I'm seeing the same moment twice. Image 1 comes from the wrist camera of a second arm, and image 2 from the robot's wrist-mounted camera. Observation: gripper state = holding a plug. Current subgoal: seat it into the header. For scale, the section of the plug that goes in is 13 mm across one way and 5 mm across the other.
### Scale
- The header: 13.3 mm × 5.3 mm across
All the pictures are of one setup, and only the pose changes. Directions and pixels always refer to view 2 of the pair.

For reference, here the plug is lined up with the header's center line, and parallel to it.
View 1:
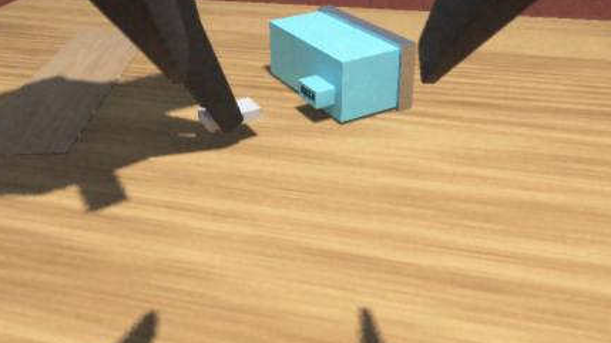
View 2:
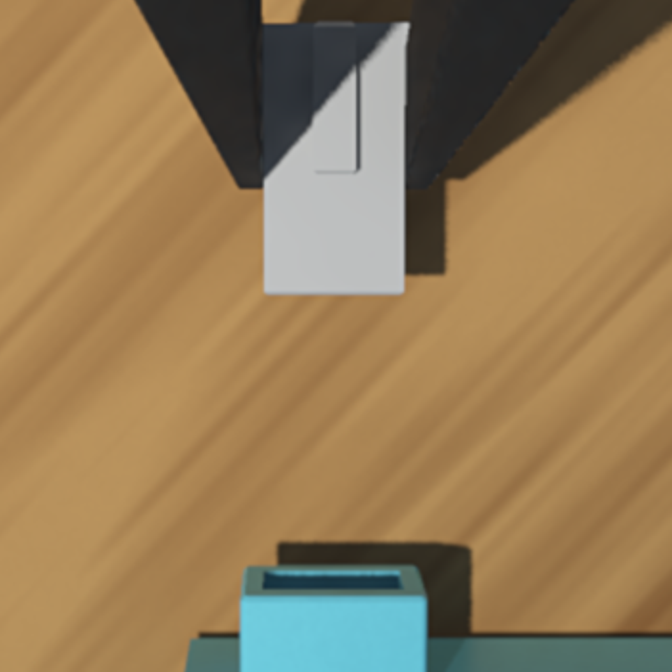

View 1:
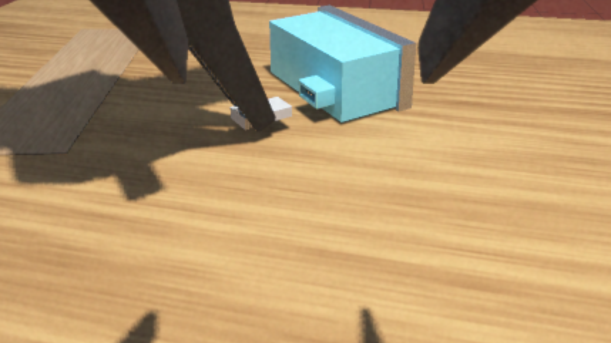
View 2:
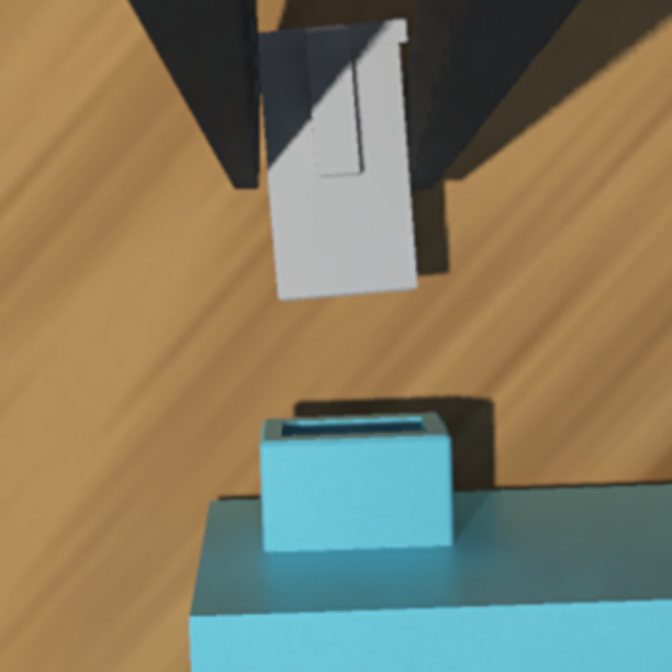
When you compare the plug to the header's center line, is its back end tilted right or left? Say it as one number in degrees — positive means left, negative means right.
+3
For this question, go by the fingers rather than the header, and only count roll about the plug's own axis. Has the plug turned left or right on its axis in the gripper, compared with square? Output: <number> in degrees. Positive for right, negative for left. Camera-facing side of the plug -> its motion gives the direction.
0
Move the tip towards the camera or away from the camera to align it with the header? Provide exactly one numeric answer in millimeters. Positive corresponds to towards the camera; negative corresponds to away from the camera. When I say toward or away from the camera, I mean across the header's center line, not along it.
+3.3
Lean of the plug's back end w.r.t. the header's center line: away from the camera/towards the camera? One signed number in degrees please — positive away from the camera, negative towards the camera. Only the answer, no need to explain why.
-2

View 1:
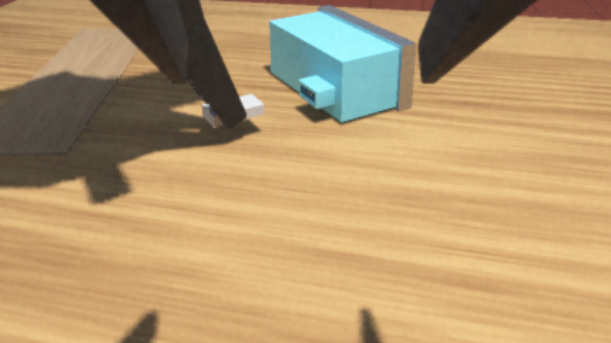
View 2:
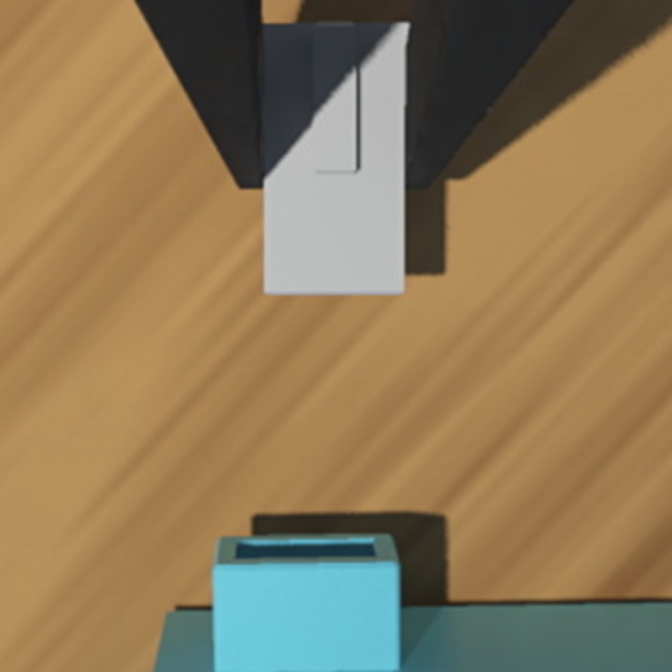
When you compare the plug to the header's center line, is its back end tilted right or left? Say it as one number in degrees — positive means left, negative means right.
-1
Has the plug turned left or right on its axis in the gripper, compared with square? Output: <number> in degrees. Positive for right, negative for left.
0
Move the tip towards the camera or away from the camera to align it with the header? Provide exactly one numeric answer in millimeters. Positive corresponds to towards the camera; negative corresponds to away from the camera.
+0.2
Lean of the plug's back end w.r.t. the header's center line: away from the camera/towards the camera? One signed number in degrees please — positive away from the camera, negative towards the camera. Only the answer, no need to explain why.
0

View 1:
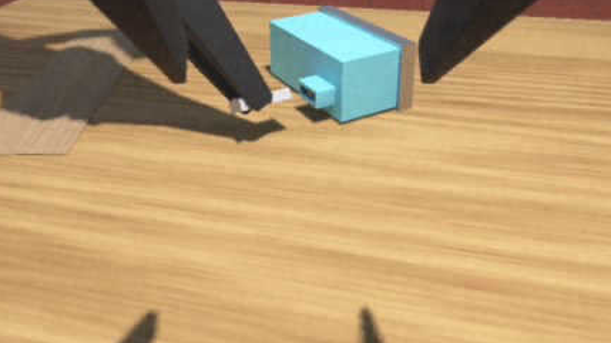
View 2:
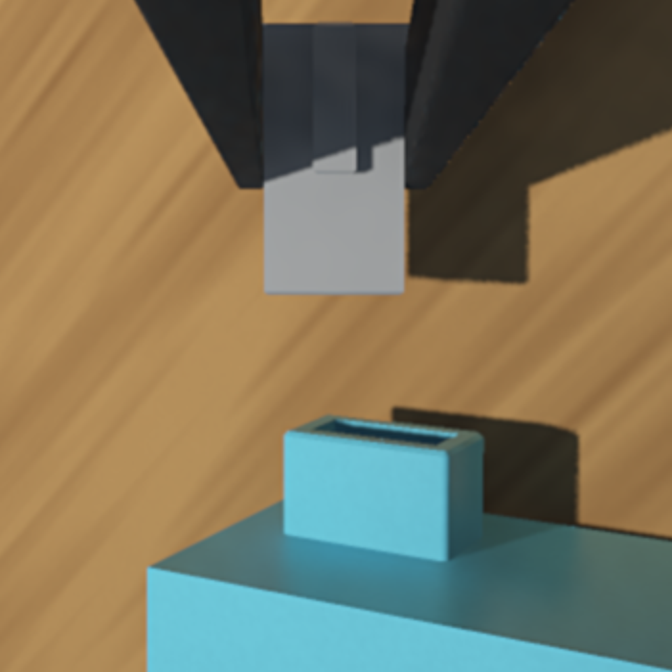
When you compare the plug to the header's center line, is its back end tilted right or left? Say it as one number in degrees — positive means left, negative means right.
0
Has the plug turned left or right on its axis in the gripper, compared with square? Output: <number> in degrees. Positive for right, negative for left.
0
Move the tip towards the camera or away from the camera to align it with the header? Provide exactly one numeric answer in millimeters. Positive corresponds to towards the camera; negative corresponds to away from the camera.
-2.6
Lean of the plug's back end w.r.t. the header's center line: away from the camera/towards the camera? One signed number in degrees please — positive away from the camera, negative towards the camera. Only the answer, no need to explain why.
0

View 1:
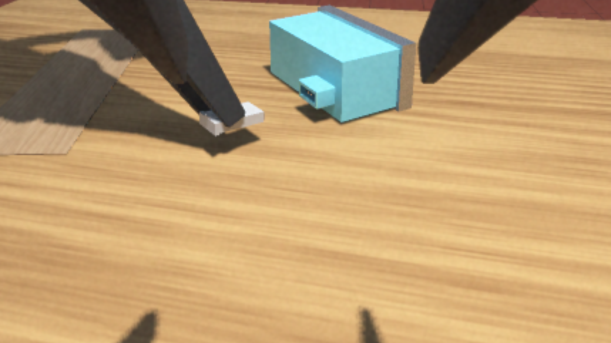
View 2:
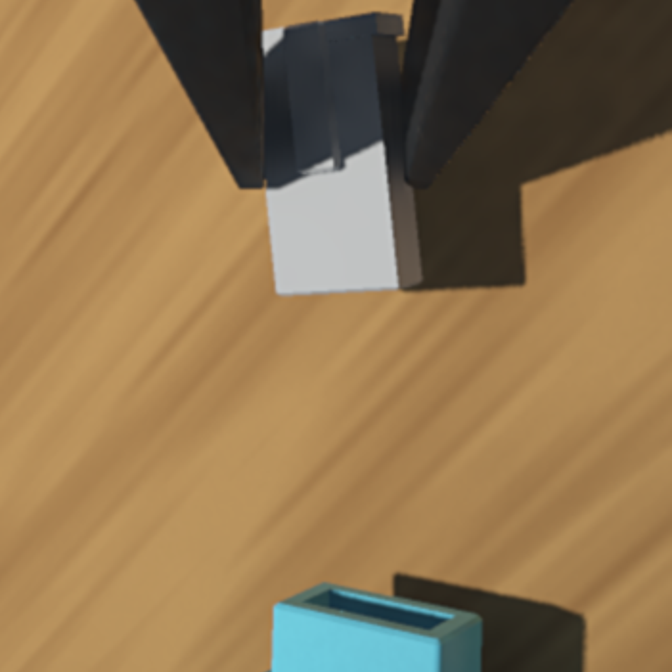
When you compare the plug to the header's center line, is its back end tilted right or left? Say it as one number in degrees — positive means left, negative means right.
+8
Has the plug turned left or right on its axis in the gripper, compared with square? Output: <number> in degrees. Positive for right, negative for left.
-32
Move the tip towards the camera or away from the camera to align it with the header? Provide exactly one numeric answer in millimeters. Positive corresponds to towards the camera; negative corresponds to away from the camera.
+2.0
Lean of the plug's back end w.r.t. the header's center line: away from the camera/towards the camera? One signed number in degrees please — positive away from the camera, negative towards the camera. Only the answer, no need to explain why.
-1
